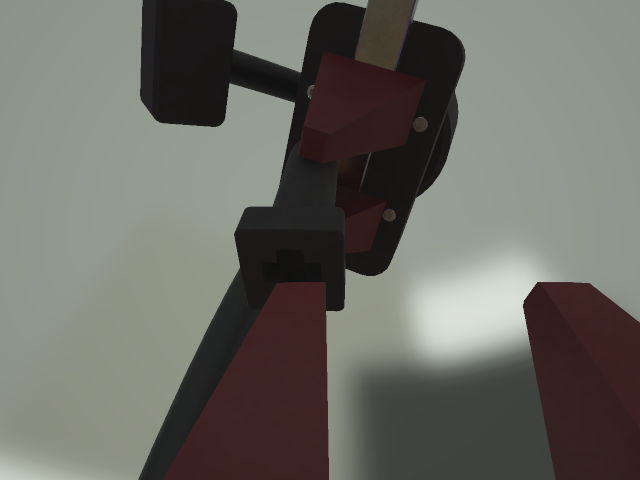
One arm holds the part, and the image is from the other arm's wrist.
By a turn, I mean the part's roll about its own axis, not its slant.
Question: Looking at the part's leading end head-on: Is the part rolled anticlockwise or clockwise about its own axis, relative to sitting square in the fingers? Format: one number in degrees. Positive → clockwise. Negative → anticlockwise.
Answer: -15
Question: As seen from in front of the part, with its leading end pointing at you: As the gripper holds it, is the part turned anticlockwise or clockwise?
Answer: anticlockwise
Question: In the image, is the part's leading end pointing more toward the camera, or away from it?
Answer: toward
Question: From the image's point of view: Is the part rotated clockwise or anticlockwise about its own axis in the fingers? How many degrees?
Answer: anticlockwise, 15 deg
